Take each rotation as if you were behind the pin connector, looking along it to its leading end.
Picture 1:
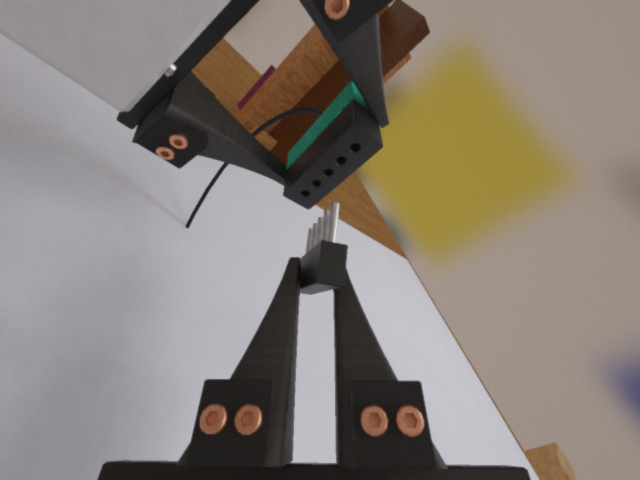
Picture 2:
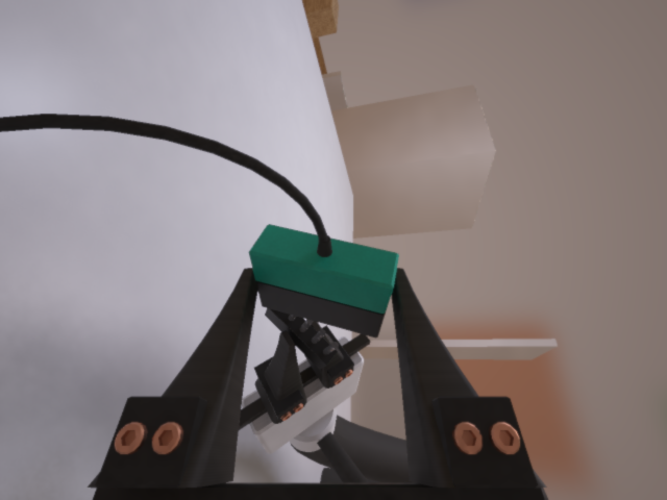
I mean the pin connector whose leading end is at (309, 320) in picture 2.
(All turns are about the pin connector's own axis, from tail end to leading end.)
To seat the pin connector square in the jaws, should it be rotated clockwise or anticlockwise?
Anticlockwise
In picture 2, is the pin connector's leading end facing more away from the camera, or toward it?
Toward
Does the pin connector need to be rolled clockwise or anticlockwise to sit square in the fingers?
Anticlockwise
